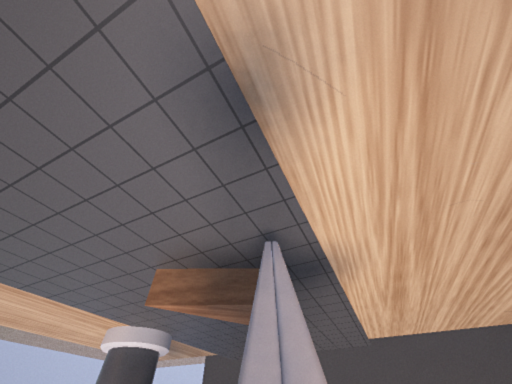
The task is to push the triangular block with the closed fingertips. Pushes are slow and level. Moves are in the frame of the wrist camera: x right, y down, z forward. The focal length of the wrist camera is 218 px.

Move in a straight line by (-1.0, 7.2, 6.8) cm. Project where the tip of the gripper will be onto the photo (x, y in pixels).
(254, 302)

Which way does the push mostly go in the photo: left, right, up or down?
down

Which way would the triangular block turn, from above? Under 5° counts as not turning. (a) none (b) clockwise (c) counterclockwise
b
